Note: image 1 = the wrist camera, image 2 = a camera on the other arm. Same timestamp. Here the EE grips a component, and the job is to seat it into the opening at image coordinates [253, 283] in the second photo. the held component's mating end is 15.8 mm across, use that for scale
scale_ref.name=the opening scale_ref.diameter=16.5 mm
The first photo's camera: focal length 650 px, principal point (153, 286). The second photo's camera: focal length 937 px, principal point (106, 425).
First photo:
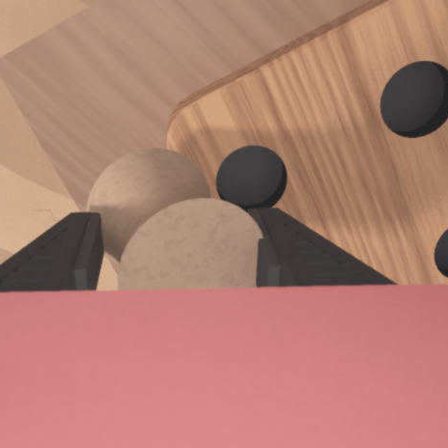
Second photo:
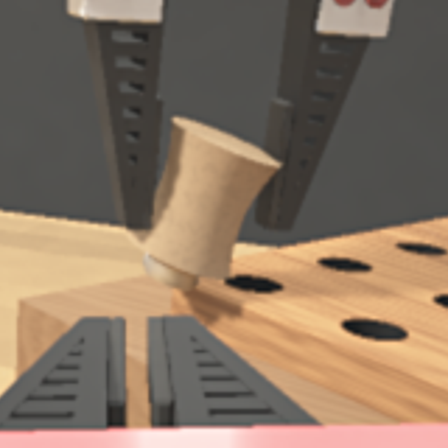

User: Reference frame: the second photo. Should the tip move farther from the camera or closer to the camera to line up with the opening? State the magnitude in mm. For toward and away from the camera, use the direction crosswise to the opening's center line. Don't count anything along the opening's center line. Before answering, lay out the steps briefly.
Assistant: The second photo: tip at (168, 278), opening at (253, 283)
The first photo: tip at (141, 200), opening at (251, 180)
Let g be the gap along the axis, d the offset away from the second photo's camera, and s the offset to the right in the second photo
s ≈ -22.6 mm
In the second photo it looks -1.2 mm out along the axis: 0.96 g + 0.29 d + 0.01 s = -1.2
In the first photo it looks -6.6 mm out along the axis: 0.3 g - 0.66 d + 0.69 s = -6.6
Solving: g = 2.7 mm, d = -12.4 mm
Answer: 12.4 mm farther

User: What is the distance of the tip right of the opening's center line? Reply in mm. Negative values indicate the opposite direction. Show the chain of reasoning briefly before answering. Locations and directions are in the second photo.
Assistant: Tip at (168, 278), opening at (253, 283)
Gap along the axis ≈ 2.7 mm
Pushed straight in, it lands at (167, 288)
Its miss has a component of 85.2 px left
Scale that way ≈ 3.78 px/mm
Offset = 85.2 / 3.78 = 22.5 mm
Answer: -22.5

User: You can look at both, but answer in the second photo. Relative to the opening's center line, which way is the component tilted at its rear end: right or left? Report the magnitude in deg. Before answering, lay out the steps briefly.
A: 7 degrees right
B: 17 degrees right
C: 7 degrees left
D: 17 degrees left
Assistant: Tip at (168, 278)
30 mm back along its center line: (215, 168)
If it were straight, that would be at (180, 160)
The difference has a component of 35.6 px right
At about 4.07 px/mm, that's 35.6 / 4.07 = 8.7 mm
Its rear end leans asin(8.7 / 30) = 17° that way, so its tip points left
Answer: B

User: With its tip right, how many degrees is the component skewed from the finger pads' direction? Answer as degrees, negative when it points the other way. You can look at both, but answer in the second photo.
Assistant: -17
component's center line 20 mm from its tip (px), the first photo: (166, 234)
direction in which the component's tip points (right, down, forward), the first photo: [-0.27, -0.47, 0.84]
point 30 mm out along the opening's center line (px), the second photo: (269, 171)
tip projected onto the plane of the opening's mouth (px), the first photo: (142, 196)

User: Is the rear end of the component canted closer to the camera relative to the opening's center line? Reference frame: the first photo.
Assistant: no

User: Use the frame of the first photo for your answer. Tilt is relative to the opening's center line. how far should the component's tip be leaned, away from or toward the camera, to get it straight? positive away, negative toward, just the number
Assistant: +7°

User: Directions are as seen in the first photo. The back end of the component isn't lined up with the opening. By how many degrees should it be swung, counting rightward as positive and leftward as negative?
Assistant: -16°
